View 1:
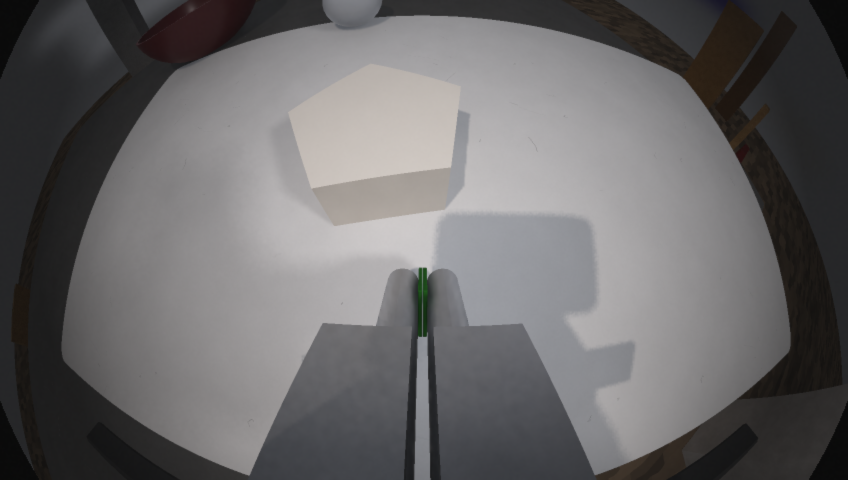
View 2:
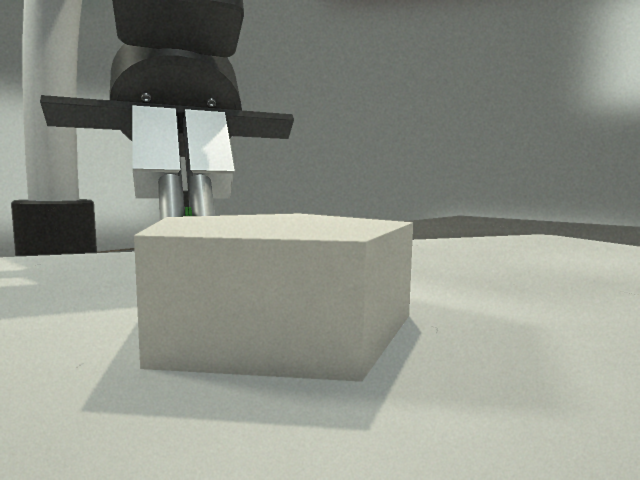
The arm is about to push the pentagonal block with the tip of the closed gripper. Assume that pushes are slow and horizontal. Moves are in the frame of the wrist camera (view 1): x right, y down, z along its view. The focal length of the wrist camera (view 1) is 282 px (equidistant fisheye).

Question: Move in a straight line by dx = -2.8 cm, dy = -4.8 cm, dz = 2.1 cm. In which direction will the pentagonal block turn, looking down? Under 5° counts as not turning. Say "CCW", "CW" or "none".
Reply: CW

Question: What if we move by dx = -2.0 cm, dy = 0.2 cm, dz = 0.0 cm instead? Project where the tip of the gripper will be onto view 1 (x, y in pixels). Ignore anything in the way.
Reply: (368, 292)

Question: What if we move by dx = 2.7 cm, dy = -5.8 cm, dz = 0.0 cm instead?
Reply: (493, 135)

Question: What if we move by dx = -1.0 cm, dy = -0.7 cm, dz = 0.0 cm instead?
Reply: (396, 270)
